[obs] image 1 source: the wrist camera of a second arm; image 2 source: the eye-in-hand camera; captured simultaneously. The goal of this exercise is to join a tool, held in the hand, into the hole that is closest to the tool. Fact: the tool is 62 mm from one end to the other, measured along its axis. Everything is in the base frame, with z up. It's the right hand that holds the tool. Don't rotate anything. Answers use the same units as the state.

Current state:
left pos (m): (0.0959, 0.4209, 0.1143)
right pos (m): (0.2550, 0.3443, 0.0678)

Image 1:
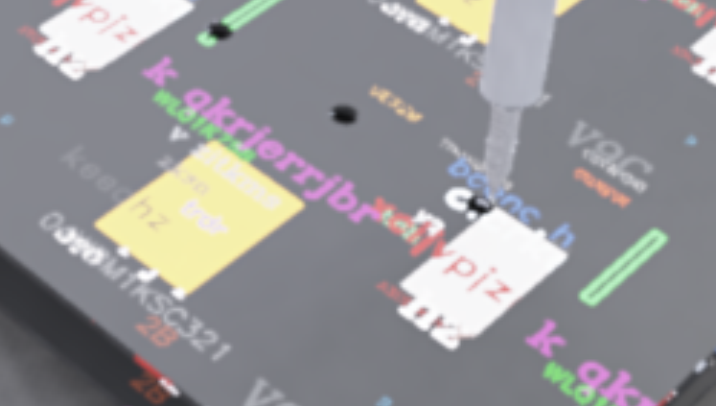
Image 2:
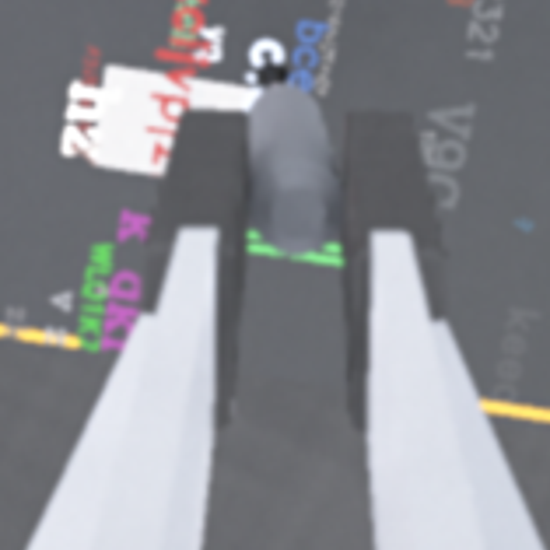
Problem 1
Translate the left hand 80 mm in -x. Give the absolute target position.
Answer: (0.0159, 0.4209, 0.1143)
